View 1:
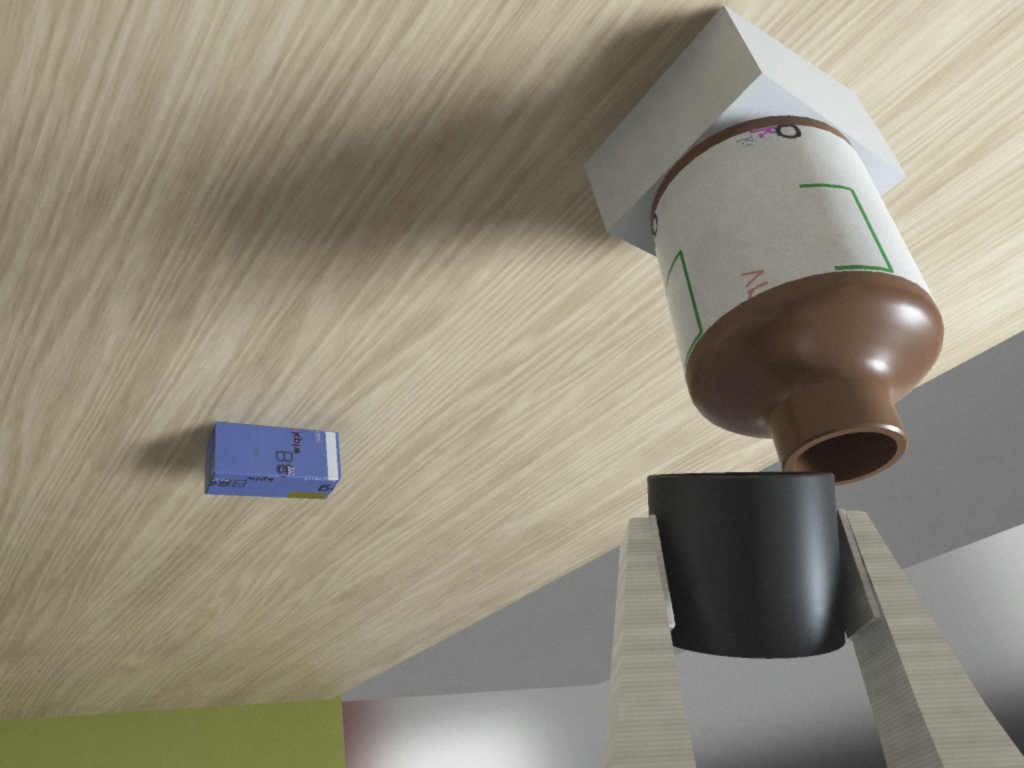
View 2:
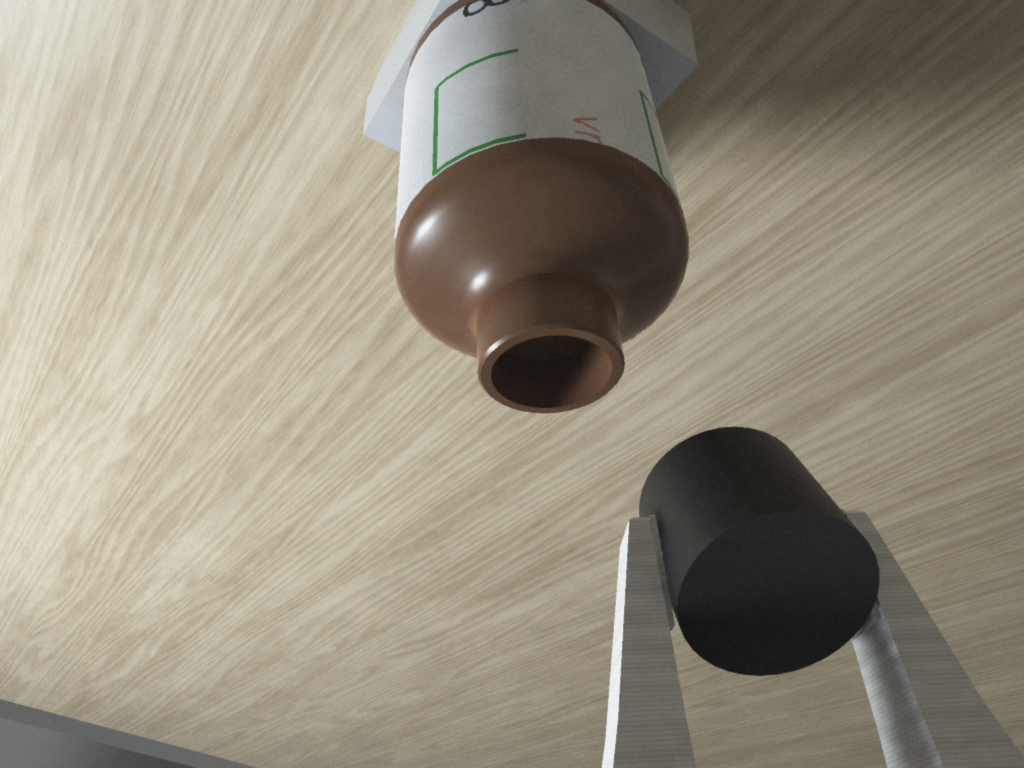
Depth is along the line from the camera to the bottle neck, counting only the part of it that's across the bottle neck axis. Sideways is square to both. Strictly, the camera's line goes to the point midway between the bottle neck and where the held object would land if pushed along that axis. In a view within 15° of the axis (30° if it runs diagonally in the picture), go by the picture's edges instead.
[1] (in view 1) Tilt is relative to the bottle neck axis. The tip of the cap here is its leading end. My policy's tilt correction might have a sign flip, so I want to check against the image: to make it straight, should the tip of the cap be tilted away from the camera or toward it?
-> The tip should be tilted away from the camera.
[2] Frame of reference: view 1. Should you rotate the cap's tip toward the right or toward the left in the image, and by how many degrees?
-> Toward the left, 13°
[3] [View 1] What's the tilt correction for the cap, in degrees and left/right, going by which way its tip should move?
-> 13° left
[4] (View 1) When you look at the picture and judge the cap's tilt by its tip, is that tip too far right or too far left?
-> The tip is too far right.
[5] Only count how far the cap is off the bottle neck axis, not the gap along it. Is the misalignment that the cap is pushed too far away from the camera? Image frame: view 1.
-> No
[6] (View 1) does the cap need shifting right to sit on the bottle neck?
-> yes
